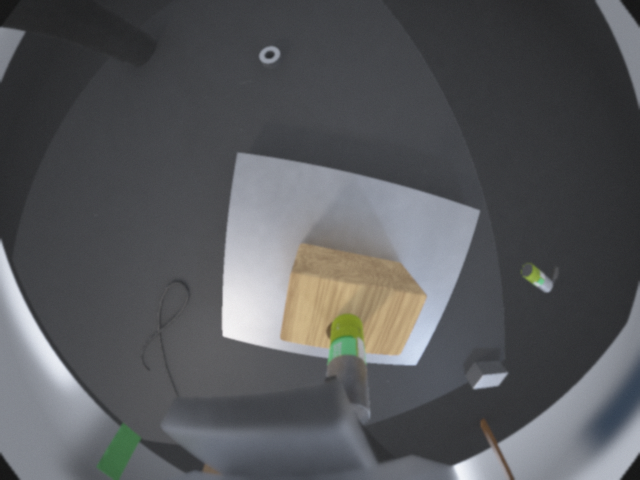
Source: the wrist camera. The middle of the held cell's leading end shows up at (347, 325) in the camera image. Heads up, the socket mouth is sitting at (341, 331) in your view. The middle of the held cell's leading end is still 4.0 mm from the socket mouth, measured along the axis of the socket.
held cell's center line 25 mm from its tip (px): (347, 353)
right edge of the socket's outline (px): (357, 329)
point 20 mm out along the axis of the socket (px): (344, 353)
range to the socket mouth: 15.2 cm
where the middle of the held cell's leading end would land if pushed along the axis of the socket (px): (346, 322)
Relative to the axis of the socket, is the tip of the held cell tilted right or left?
right
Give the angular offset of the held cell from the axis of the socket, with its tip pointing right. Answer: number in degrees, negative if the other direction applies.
+5
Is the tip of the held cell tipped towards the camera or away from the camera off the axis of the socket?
away
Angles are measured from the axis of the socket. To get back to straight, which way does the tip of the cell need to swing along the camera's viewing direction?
Toward the camera
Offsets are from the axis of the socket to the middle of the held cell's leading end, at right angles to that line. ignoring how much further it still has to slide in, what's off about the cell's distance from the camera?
it's too close
